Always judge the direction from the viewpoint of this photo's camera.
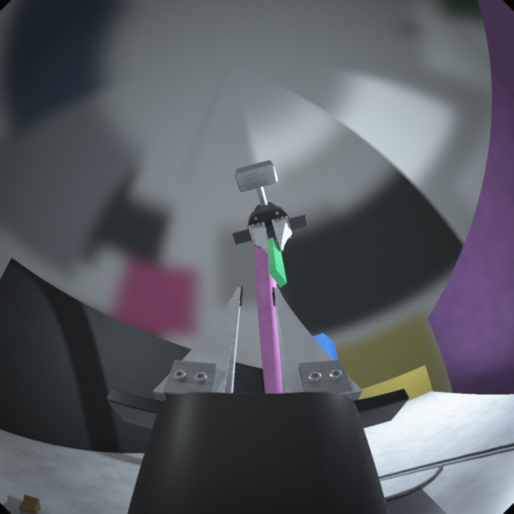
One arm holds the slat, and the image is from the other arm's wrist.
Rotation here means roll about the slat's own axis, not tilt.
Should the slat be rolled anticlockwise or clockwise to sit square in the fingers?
clockwise
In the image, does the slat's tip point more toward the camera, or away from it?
toward
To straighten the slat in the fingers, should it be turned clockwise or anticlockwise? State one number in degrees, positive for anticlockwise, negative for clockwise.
-22
